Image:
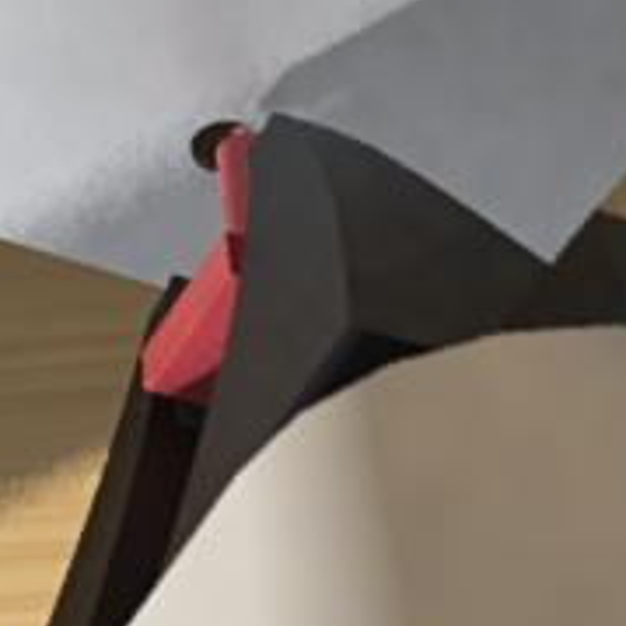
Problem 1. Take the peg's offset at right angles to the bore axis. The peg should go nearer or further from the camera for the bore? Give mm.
Further, 3.9 mm.

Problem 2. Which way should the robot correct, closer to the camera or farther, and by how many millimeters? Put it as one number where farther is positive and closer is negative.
+3.9 mm

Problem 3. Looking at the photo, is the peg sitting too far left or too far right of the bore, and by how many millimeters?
Too far right, 2.1 mm

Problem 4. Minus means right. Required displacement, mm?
2.1 mm
